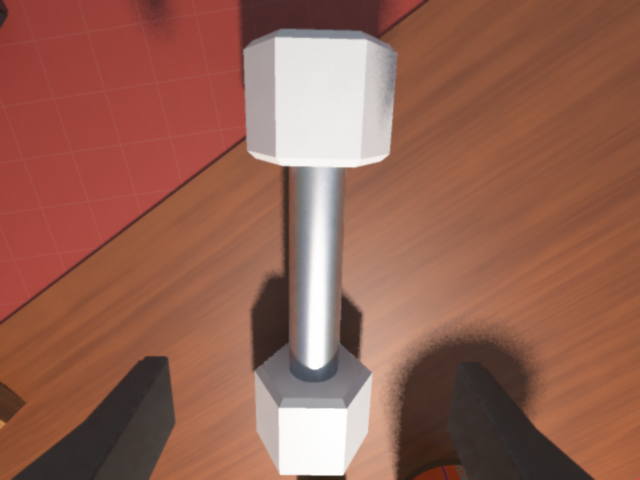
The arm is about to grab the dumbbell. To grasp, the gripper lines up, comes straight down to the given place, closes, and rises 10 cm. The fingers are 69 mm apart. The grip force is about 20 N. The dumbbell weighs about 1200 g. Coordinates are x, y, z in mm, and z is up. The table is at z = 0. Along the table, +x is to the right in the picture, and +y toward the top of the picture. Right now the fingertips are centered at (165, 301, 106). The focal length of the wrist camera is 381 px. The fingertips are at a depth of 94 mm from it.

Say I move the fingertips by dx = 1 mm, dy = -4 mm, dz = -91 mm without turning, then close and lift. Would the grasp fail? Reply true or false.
false

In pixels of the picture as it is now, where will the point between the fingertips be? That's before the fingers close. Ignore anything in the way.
(317, 269)

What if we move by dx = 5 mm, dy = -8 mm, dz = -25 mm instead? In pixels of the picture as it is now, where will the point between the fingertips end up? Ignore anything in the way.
(330, 358)

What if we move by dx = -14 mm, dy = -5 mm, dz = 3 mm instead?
(255, 418)

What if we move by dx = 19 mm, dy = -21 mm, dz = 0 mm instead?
(385, 458)

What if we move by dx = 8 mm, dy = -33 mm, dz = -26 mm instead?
(337, 421)
